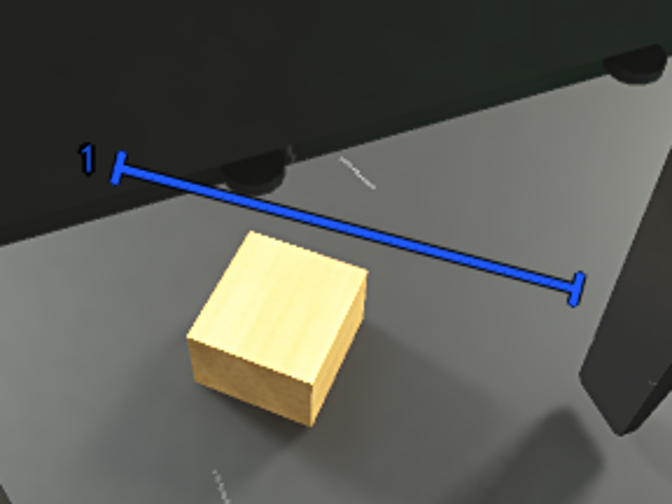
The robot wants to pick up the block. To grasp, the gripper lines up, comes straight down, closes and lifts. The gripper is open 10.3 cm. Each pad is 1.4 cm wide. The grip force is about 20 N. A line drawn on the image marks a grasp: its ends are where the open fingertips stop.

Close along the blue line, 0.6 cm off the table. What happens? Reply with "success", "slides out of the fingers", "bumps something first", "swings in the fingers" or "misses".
misses
